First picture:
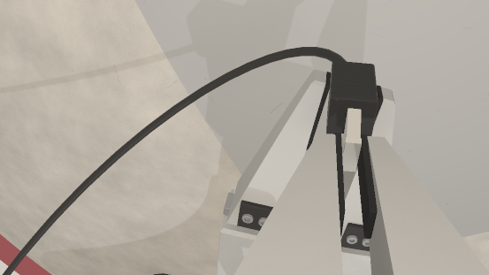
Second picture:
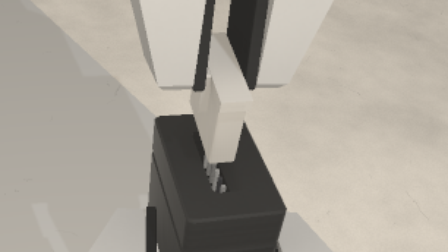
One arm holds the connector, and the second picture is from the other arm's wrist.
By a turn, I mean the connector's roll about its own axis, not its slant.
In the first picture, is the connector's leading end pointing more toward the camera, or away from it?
Away

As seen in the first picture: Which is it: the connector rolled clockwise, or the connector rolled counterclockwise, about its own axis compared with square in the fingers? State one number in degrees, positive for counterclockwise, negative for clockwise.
0.4
